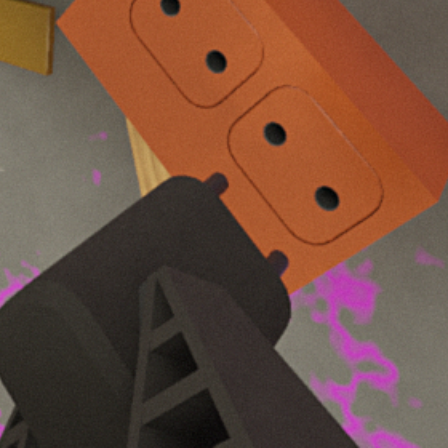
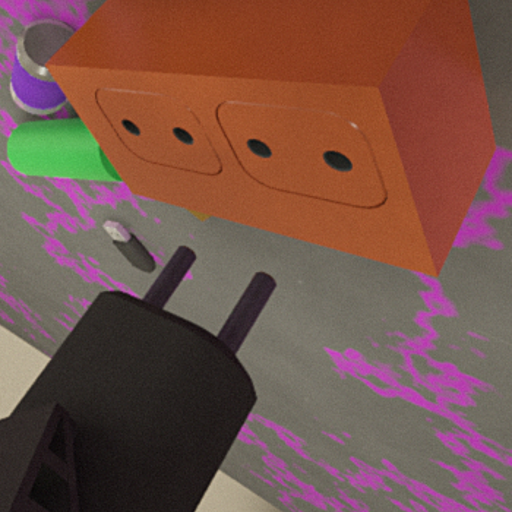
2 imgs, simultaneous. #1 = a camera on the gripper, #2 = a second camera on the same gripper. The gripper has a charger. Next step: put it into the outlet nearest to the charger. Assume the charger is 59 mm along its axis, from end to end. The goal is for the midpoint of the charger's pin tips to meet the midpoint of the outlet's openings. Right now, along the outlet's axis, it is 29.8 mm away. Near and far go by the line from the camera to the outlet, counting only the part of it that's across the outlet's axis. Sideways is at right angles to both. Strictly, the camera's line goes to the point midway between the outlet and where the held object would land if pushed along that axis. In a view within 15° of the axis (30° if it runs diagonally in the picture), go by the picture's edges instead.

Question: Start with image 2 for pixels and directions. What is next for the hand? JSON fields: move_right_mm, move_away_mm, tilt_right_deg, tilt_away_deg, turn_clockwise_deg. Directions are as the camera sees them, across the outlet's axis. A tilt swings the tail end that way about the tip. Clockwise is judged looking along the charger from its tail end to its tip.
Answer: {"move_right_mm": 0.1, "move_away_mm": -0.1, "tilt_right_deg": 0, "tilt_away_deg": 0, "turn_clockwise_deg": 0}
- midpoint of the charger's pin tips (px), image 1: (249, 219)
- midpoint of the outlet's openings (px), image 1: (300, 165)
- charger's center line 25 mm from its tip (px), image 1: (190, 281)
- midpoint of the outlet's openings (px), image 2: (296, 154)
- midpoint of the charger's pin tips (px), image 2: (225, 263)
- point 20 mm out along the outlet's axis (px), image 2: (250, 225)
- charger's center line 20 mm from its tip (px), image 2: (169, 349)
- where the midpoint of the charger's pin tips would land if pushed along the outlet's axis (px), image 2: (295, 154)
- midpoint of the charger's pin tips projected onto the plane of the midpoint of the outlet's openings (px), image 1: (300, 165)
